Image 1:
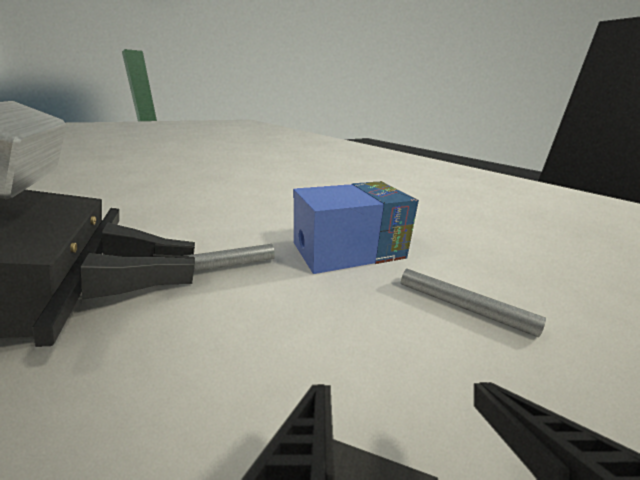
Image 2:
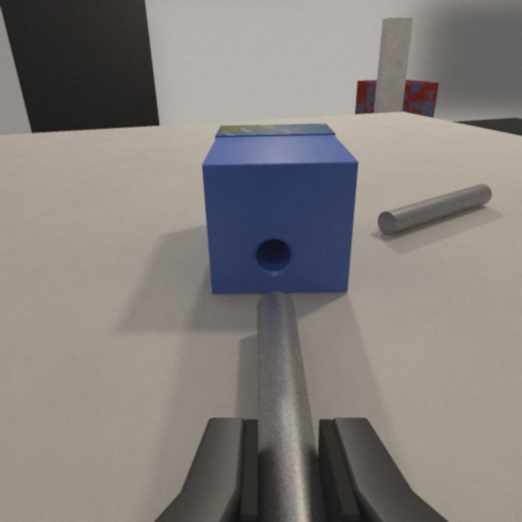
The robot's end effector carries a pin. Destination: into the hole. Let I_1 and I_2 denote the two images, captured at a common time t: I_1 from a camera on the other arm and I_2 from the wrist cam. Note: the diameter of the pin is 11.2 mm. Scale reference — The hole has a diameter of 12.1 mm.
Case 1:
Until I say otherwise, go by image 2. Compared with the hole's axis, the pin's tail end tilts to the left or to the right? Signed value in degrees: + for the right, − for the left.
1

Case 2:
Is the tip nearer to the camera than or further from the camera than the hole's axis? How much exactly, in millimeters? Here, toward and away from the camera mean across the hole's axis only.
Further, 6.7 mm

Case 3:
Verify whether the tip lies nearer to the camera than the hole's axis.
No
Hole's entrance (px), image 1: x=301, y=239
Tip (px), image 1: x=272, y=251
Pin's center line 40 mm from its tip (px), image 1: x=213, y=259
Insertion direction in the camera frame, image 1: [0.94, -0.13, 0.33]
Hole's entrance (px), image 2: x=273, y=257
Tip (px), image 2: x=275, y=307
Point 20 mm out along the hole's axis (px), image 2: x=275, y=286
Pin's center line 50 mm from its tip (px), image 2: x=286, y=445
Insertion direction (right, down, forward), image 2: [0.00, -0.44, 0.90]
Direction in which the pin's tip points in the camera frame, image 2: [-0.01, -0.44, 0.90]
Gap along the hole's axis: 21.4 mm
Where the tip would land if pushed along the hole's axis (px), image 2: x=273, y=274
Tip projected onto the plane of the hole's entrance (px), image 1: x=301, y=247
